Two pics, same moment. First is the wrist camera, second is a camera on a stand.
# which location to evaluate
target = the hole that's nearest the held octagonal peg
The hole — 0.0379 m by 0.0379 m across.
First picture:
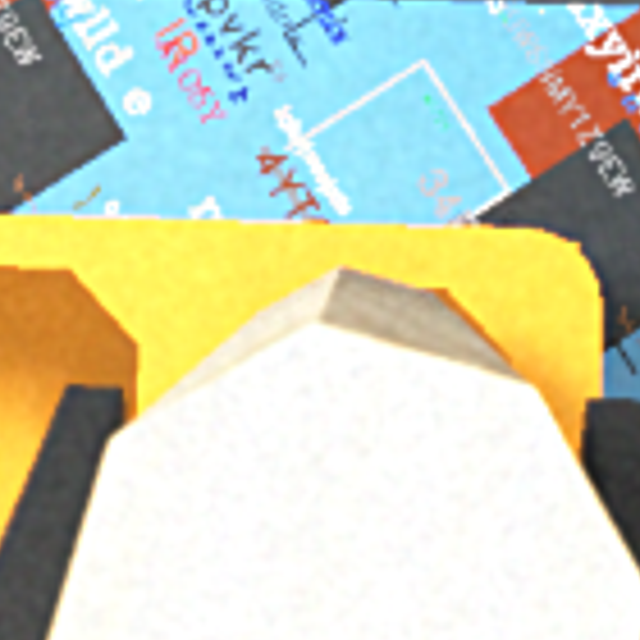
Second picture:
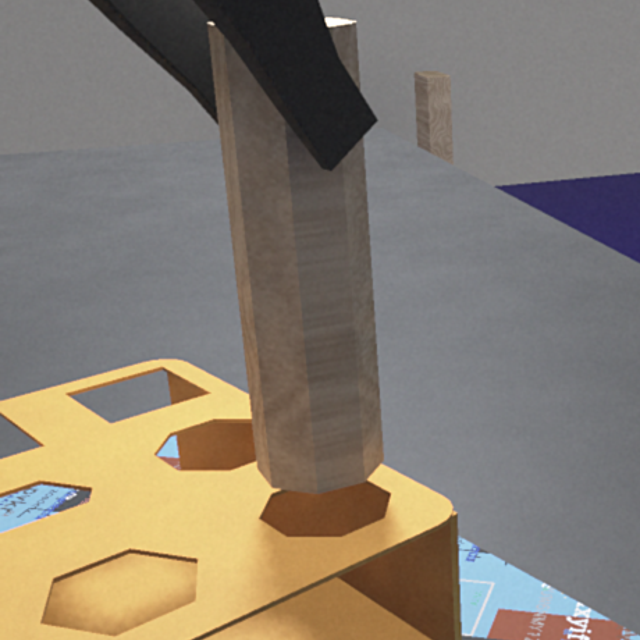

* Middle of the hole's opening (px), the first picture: (395, 405)
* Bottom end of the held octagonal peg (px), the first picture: (355, 390)
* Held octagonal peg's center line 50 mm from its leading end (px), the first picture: (353, 439)
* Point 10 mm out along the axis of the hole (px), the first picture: (397, 413)
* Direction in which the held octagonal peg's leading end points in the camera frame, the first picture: [-0.02, 0.14, 0.99]
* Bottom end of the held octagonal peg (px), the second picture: (321, 464)
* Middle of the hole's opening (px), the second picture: (326, 505)
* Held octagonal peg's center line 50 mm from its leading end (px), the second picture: (307, 311)
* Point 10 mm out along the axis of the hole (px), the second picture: (324, 476)
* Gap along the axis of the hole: 10 mm
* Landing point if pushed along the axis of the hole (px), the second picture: (323, 494)
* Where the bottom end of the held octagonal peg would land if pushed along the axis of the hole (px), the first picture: (355, 382)

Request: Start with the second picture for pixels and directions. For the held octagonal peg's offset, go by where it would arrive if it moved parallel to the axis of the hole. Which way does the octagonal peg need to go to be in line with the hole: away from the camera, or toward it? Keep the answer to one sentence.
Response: It needs to go toward the camera.

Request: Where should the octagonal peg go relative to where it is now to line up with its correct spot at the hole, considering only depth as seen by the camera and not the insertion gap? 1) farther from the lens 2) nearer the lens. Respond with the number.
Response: 2

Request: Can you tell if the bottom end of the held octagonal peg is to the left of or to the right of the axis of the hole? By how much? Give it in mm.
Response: Left, 1 mm

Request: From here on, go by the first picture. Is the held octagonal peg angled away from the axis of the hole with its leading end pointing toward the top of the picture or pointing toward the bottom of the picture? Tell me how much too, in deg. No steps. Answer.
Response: 0°

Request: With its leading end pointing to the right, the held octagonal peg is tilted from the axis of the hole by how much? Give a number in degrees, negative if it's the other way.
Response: 0
